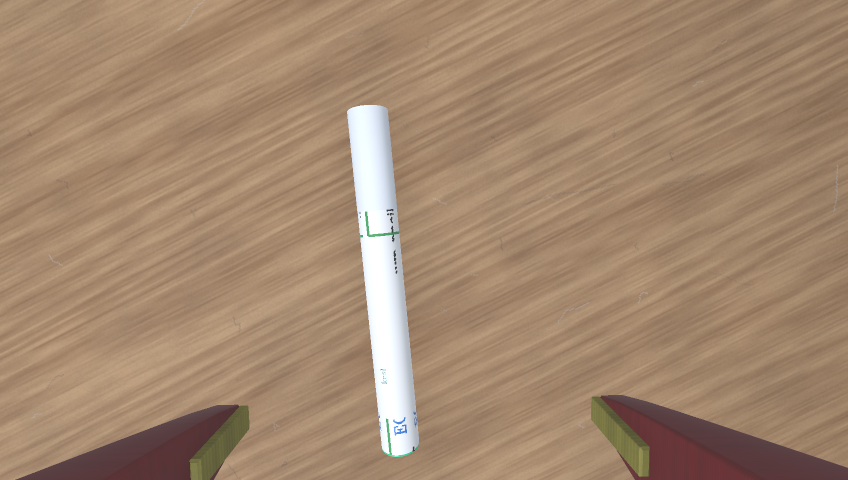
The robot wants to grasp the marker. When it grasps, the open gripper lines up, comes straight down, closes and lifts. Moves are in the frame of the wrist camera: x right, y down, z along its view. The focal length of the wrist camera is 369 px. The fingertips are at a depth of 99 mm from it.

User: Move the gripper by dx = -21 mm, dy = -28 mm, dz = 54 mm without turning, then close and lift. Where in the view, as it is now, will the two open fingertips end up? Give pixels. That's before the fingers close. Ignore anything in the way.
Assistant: (262, 284) and (482, 280)

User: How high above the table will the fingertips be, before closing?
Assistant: 8 mm

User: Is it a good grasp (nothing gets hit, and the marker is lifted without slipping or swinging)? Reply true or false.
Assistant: true

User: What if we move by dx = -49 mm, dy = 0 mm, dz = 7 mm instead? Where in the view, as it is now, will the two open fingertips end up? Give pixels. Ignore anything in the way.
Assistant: (87, 404) and (408, 396)

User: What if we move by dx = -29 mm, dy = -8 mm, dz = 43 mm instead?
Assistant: (226, 341) and (465, 336)

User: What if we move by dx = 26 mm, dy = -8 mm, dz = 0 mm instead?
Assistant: (349, 385) and (688, 376)
